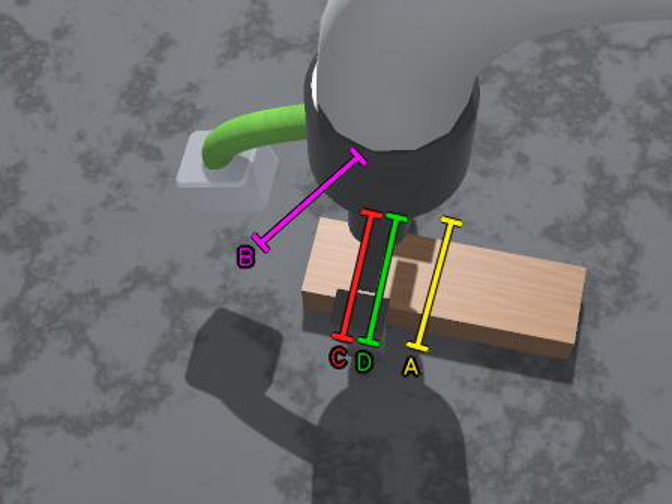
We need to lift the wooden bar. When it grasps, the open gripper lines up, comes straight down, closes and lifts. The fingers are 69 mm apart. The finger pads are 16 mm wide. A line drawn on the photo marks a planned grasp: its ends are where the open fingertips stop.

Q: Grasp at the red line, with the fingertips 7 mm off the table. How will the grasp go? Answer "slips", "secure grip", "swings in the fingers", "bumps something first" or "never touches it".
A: secure grip
